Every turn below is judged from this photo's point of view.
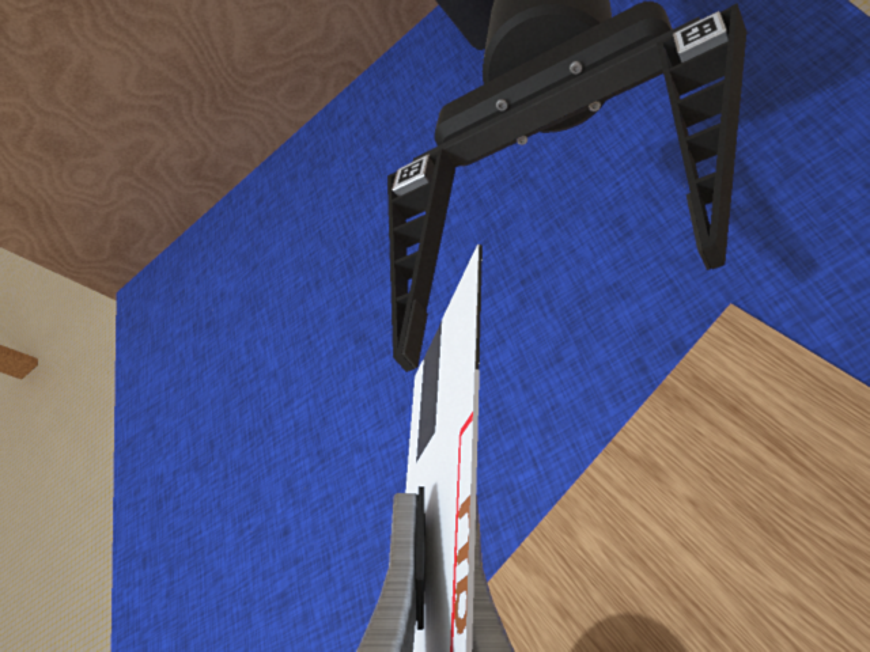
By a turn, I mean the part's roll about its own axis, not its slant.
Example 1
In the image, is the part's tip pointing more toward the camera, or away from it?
away
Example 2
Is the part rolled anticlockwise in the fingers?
no
